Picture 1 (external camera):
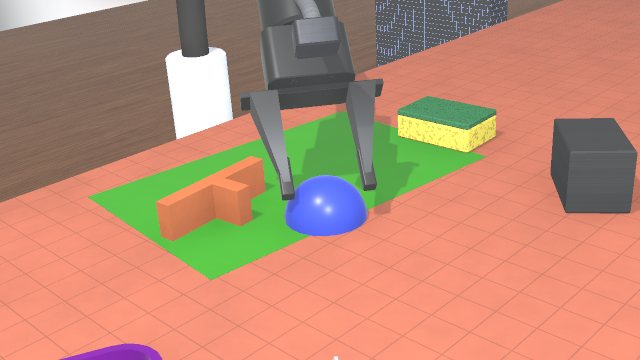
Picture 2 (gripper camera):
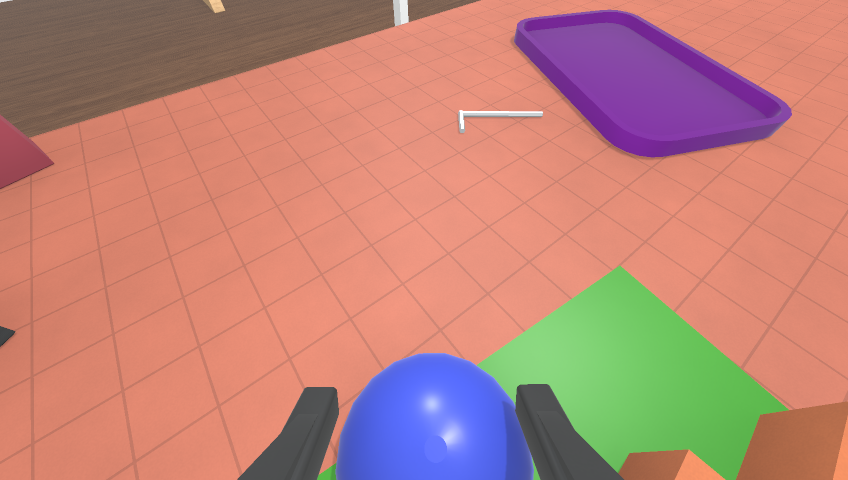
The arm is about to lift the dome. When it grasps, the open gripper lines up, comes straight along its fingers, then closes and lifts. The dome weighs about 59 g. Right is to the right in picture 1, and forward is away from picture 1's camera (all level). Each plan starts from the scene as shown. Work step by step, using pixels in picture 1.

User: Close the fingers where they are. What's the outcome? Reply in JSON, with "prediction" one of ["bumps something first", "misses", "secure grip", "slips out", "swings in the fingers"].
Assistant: Open fingertips: (295, 196) and (363, 188)
Their height above the table: 29 mm
Way in: clear.
The fingers overlap it by 16 mm from their tips.
They meet a corner or a slope.
That's too steep for friction to hold.
Answer: {"prediction": "slips out"}

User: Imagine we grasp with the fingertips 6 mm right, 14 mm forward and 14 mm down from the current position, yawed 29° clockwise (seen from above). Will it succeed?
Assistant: Open fingertips: (305, 196) and (370, 203)
Their height above the table: 15 mm
Way in: a finger hits the dome at (310, 183).
Answer: No.

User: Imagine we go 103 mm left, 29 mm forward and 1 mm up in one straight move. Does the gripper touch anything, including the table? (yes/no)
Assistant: Path of the gripper's tip: (329, 192) to (212, 183)
Height above the table: 29 mm to 31 mm
After 9 mm, a finger hits the dome at (353, 189).
Answer: yes
